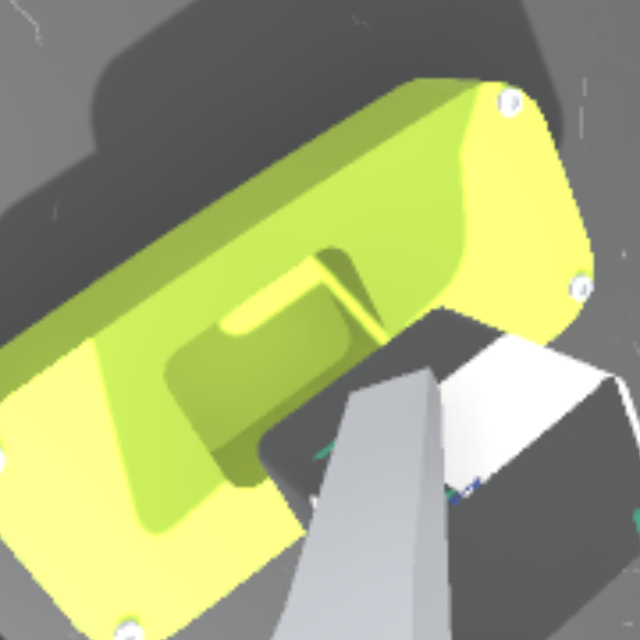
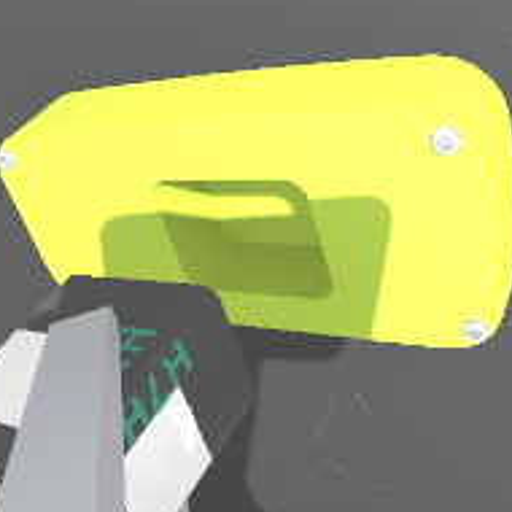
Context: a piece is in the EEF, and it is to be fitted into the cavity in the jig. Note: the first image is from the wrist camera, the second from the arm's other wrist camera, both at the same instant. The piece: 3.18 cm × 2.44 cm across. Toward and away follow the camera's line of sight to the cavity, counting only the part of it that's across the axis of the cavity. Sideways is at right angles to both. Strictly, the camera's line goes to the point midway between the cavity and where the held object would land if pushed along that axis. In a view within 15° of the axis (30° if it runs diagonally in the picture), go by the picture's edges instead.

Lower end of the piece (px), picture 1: (389, 440)
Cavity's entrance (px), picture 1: (288, 370)
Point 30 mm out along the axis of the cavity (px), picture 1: (387, 434)
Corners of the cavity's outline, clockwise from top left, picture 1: (153, 366), (340, 236), (407, 373), (240, 499)
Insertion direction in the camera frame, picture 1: [-0.55, -0.26, 0.80]
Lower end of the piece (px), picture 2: (159, 335)
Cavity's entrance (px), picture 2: (240, 239)
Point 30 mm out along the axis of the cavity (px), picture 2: (160, 343)
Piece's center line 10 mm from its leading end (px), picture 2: (126, 376)
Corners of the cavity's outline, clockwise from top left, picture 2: (146, 181), (302, 178), (337, 301), (190, 288)
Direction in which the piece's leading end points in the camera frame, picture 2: [0.55, -0.62, 0.56]
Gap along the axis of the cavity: 29.6 mm
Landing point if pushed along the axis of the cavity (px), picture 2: (238, 234)
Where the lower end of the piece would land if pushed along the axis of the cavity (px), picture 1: (292, 376)
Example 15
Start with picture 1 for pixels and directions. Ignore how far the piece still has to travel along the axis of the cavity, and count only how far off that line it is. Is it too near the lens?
No
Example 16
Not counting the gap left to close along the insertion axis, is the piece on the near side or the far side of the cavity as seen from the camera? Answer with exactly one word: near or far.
far
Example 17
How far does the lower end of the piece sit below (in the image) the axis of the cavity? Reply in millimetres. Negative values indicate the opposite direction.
0.5
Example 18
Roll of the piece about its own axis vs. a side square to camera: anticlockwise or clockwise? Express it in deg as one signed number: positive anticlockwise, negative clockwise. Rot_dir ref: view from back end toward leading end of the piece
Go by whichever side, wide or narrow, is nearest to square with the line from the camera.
-24
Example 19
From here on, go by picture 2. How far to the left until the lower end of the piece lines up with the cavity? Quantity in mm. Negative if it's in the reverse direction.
-0.9
